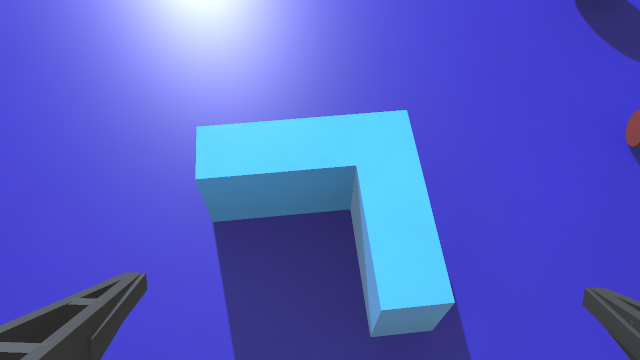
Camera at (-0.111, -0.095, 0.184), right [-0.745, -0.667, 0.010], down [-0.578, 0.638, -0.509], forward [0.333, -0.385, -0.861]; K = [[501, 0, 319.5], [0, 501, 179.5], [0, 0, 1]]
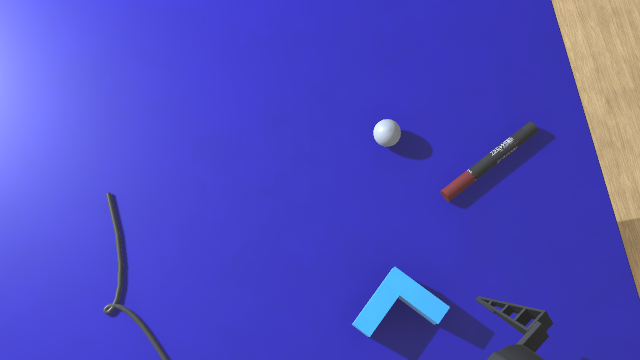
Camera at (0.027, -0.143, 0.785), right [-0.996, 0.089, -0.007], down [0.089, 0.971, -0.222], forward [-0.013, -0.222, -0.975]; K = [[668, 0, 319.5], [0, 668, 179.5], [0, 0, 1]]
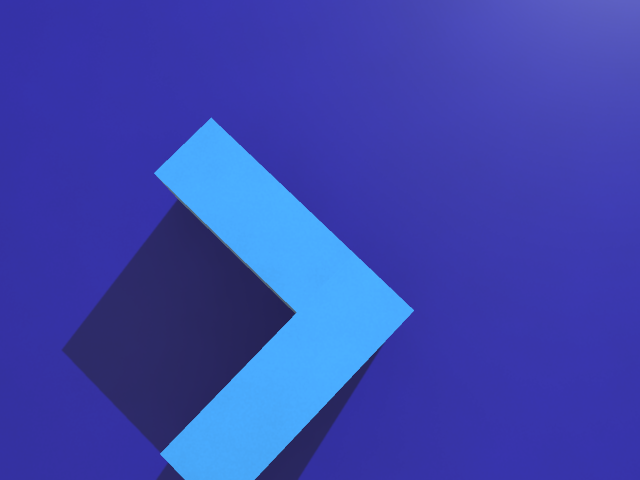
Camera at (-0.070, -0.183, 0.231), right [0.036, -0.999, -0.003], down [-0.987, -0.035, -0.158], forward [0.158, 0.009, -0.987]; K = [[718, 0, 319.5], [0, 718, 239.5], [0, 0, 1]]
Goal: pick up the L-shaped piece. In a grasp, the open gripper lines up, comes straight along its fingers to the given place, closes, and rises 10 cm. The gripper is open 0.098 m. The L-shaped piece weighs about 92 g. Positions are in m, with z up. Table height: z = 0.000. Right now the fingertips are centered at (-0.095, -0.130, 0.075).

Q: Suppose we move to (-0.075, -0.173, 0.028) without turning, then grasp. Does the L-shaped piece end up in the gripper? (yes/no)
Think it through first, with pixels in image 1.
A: Open fingertips: (247, 202) and (525, 211)
Their height above the table: 0.028 m
Way in: clear.
The fingers overlap it by 0.011 m from their tips.
Width at the pads: 0.023 m
Once gripped, the pads press on it about 5° from head-on.
Weight: about 92 g
Center of mass: (339, 198)
The pads can hold that.
Answer: yes

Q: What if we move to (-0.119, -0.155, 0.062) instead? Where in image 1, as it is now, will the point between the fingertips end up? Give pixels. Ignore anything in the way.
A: (495, 293)

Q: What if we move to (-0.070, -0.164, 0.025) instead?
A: (357, 218)
